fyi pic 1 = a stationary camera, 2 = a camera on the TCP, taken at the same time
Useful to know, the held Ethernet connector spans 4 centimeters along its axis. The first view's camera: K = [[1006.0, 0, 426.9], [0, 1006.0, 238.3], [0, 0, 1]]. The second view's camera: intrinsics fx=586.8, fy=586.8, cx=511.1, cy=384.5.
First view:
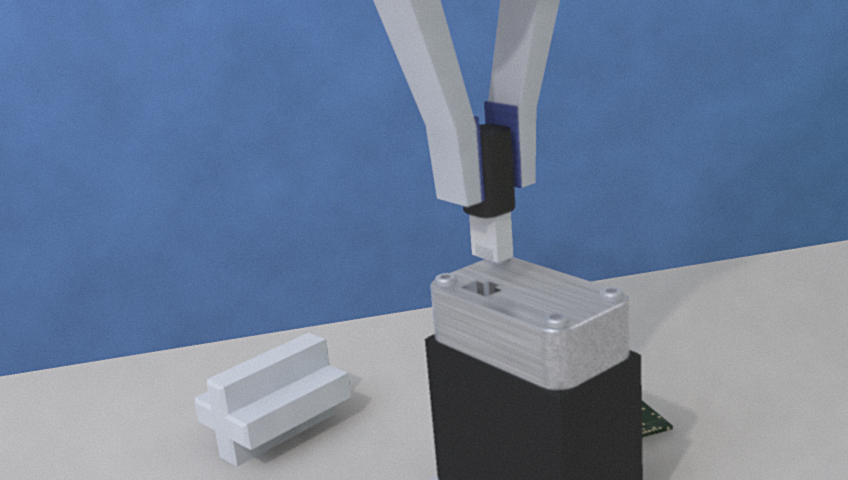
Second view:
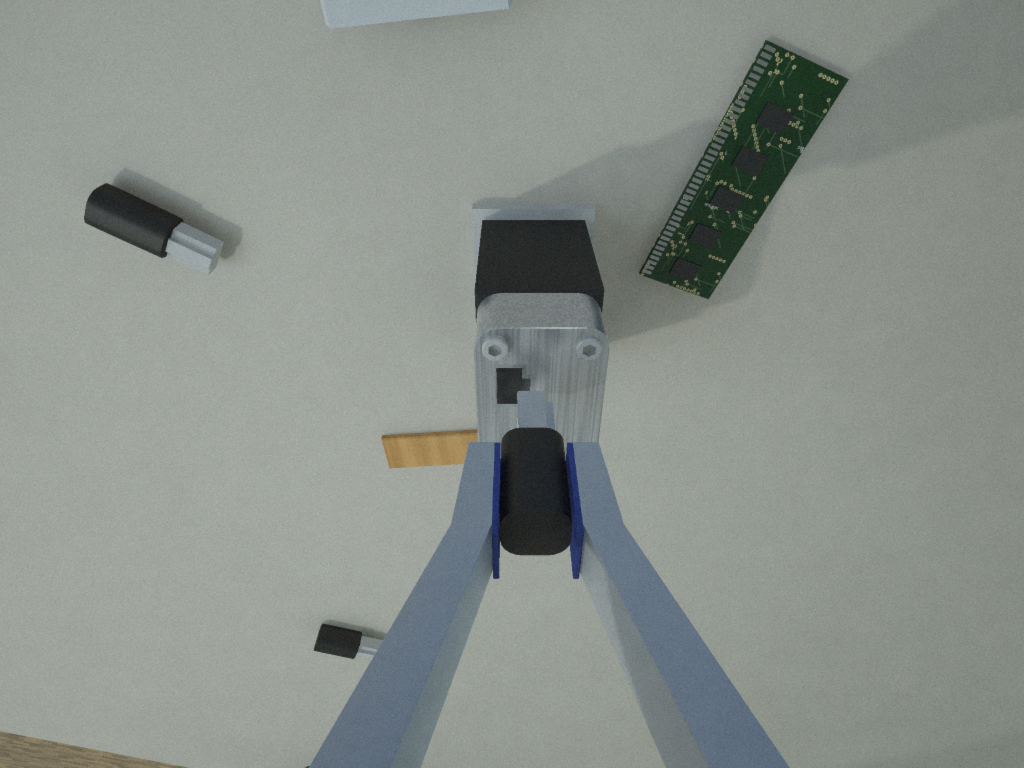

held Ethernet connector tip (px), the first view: (492,256)
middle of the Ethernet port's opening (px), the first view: (481,288)
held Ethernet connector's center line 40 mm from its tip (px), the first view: (484,130)
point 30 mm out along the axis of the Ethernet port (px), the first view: (474,196)
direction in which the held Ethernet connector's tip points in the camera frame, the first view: [0.08, 0.94, 0.34]
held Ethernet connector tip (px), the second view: (530,408)
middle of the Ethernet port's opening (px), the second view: (509,386)
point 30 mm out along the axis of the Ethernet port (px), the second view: (508,464)
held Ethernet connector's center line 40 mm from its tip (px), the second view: (535,533)
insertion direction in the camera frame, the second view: [0.00, -0.59, 0.81]
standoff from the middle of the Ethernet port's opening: 9.3 mm
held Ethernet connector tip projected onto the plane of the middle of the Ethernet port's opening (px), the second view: (529,386)
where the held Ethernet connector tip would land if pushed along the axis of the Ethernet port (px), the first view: (494,283)
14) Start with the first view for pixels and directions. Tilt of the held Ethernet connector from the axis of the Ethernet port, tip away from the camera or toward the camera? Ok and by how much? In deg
0°
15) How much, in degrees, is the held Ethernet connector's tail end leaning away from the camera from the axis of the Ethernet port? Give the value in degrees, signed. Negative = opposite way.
0
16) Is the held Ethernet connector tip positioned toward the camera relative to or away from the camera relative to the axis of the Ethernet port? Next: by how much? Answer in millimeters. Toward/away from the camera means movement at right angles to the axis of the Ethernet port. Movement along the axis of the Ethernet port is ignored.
away, 3.5 mm
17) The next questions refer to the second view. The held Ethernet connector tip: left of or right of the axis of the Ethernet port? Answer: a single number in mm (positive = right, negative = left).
5.4
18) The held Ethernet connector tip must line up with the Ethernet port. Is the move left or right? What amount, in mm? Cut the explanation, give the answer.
left, 5.4 mm
